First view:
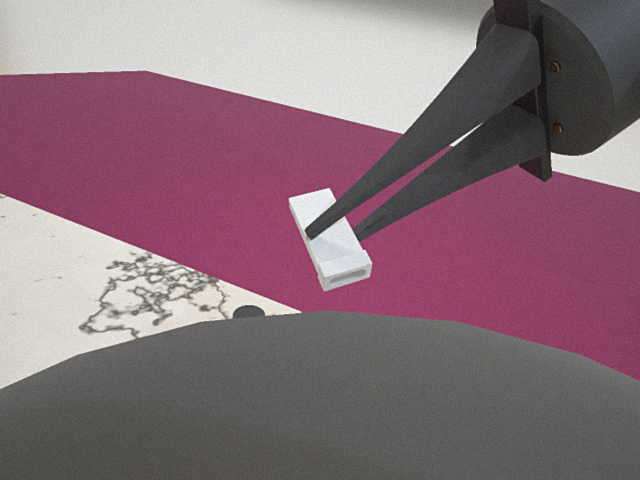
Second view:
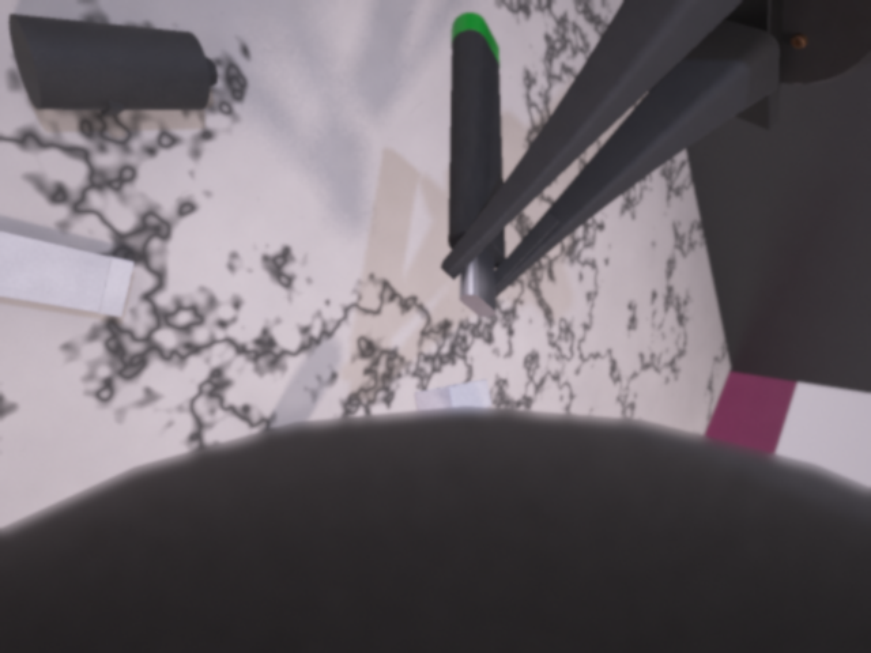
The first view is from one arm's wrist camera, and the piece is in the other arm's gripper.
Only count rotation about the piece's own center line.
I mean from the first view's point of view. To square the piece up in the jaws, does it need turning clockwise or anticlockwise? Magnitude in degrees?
27 degrees anticlockwise
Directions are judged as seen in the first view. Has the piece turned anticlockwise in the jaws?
No
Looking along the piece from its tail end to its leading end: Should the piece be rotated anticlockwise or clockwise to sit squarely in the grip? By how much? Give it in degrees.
27 degrees clockwise
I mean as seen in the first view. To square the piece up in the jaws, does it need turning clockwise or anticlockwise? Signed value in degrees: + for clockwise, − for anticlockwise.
-27
